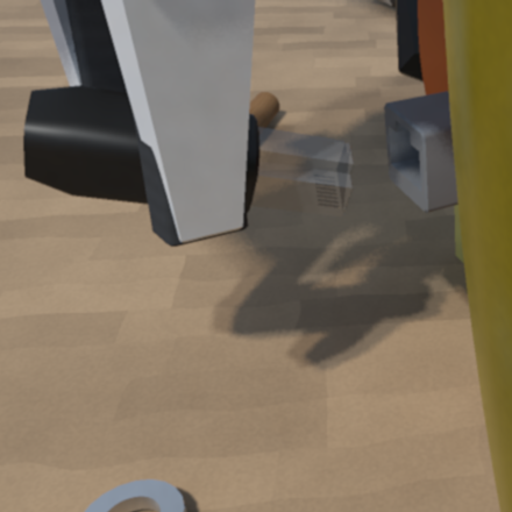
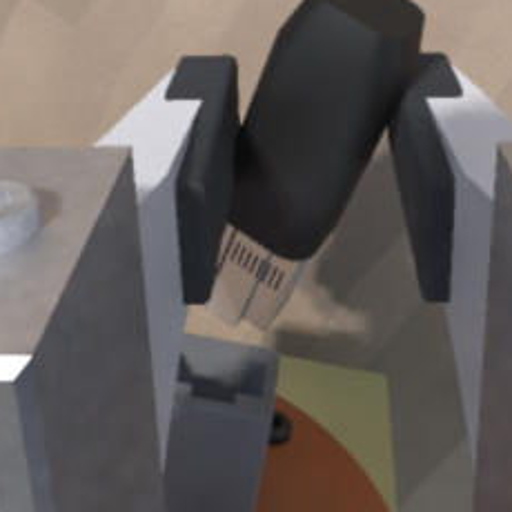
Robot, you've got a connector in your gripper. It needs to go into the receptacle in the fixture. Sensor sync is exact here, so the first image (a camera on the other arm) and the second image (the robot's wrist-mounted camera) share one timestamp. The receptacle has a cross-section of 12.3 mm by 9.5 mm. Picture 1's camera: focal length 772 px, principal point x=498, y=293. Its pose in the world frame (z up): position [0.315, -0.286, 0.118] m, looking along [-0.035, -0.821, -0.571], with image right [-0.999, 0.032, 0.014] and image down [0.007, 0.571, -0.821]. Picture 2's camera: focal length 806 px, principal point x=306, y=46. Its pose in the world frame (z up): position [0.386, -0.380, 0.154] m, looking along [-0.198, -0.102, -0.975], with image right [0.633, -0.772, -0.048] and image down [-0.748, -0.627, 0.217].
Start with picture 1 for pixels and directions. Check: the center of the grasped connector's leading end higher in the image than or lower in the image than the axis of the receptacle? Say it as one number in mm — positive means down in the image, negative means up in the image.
1.1

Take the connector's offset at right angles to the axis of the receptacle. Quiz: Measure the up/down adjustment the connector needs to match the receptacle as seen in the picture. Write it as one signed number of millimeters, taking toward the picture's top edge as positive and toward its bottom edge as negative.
+1.1 mm

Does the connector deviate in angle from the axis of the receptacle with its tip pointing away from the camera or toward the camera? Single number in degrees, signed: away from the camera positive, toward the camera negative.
-1.8

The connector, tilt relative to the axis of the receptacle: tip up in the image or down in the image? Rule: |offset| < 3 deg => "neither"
down

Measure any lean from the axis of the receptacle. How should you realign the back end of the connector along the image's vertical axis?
Tilt it down

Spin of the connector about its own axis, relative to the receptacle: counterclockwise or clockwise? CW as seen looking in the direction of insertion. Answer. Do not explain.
clockwise

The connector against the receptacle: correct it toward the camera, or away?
toward the camera

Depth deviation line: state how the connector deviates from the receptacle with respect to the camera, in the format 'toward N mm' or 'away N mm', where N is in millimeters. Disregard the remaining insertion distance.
away 1.4 mm
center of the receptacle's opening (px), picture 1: x=404, y=158
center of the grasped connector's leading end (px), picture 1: x=344, y=178
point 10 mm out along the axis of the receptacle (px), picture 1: x=349, y=170
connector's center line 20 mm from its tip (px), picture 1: x=218, y=160
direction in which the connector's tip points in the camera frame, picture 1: [0.89, 0.07, 0.44]
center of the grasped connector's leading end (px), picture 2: x=239, y=292
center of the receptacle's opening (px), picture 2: x=218, y=371
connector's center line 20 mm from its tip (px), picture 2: x=289, y=182
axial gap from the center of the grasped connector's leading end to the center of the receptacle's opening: 10.8 mm
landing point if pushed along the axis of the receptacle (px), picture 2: x=226, y=364
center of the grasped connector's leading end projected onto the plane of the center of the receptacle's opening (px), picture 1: x=403, y=164

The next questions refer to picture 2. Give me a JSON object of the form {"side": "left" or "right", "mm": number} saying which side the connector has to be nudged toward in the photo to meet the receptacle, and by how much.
{"side": "left", "mm": 0.8}

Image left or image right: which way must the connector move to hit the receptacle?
Image left

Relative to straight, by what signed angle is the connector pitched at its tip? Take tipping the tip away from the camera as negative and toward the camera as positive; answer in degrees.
-18.1°

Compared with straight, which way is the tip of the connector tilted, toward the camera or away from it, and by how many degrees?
Away from the camera, 18.1°
